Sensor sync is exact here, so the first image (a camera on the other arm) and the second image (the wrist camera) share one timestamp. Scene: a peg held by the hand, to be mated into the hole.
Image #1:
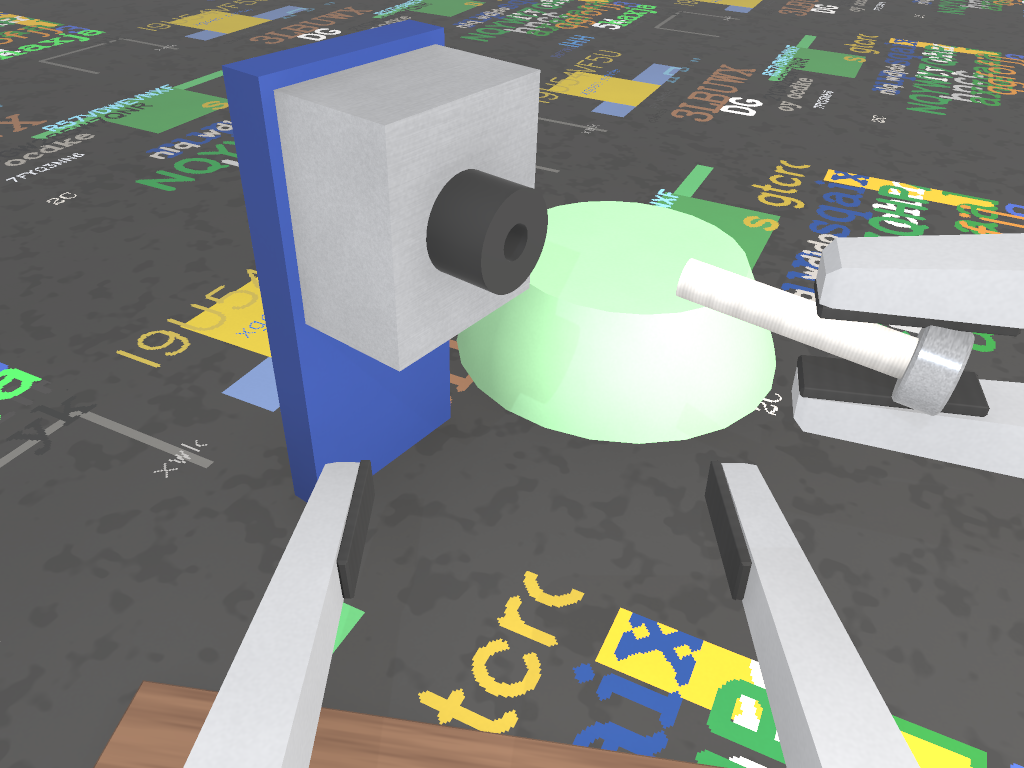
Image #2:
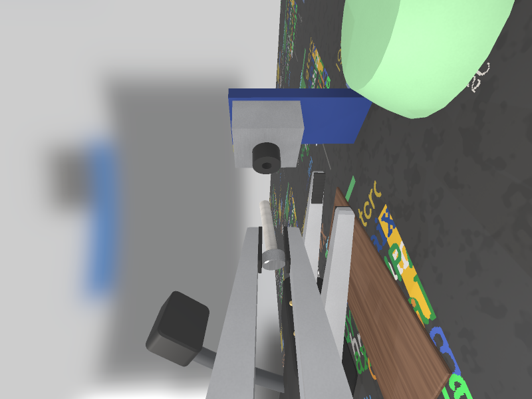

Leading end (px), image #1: (684, 277)
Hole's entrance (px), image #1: (515, 242)
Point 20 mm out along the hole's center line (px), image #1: (610, 277)
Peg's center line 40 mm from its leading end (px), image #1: (939, 370)
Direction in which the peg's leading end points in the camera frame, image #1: [-0.86, -0.38, 0.33]
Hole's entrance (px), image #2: (266, 165)
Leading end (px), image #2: (264, 203)
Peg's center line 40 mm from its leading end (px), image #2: (273, 261)
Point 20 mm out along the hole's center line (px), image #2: (268, 190)
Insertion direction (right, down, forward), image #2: [-0.04, -0.86, 0.51]
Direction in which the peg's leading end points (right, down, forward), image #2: [-0.13, -0.78, 0.61]
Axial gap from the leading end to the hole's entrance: 31.9 mm
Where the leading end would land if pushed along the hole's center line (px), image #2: (262, 163)
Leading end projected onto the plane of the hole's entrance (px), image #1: (526, 221)

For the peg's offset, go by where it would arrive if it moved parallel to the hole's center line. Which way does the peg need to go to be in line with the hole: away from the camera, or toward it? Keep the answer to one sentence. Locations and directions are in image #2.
It needs to go away from the camera.

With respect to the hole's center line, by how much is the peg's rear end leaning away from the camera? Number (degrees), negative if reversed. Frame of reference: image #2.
-7.1

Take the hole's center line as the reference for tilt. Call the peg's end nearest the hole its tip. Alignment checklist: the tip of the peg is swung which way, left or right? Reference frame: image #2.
left

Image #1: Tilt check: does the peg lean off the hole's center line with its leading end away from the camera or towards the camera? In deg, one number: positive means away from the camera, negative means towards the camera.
-8.8

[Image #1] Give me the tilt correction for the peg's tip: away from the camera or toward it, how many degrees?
Away from the camera, 8.8°
